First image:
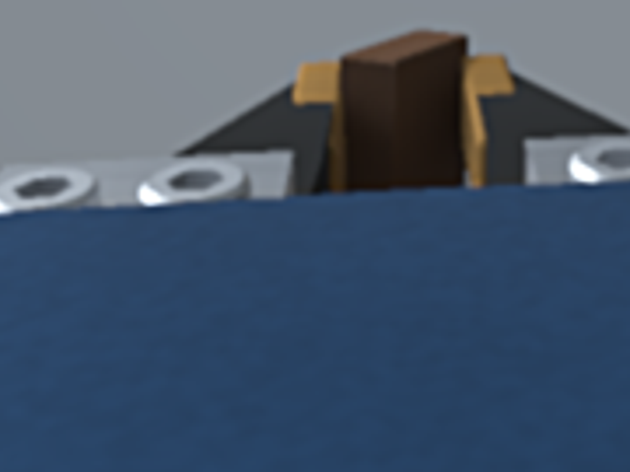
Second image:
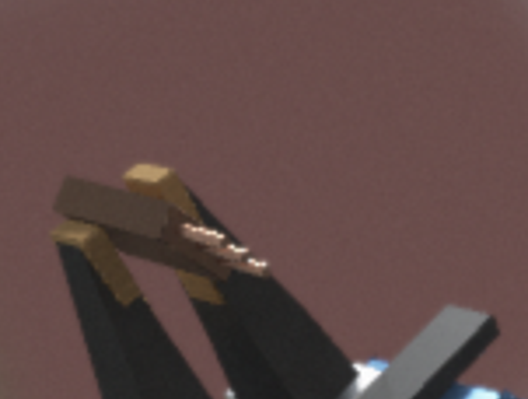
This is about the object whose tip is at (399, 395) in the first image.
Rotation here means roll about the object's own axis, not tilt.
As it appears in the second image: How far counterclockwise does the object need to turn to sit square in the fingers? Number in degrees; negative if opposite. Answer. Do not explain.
-29

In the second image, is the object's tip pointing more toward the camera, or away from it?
toward

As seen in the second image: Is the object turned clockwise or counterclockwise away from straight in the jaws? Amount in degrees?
29 deg counterclockwise

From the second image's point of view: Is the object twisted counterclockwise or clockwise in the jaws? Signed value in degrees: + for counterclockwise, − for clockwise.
29
